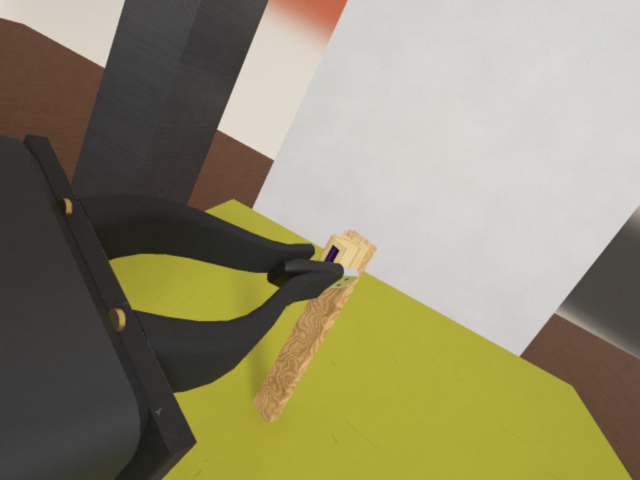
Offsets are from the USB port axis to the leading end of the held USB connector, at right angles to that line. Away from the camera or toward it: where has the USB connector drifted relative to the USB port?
Toward it
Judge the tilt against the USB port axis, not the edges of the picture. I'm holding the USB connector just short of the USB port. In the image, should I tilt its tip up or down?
Up
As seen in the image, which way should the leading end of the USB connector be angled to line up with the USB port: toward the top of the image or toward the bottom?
top
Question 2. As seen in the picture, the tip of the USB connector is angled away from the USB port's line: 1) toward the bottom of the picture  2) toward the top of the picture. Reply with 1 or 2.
1
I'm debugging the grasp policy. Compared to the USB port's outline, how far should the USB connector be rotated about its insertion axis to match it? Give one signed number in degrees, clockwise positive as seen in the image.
-25.8°
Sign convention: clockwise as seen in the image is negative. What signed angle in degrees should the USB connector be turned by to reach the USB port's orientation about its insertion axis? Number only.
25.8
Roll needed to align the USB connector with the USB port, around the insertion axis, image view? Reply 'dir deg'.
ccw 25.8
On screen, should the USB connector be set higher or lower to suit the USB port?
higher
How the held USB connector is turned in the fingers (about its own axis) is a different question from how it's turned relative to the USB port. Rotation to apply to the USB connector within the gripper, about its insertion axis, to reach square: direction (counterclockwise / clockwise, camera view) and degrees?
counterclockwise, 12.1°
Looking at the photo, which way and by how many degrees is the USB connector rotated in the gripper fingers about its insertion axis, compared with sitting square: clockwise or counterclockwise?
clockwise, 12.1°
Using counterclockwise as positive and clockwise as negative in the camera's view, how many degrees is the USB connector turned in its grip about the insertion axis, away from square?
-12.1°
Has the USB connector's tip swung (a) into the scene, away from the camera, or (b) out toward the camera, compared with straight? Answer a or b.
b
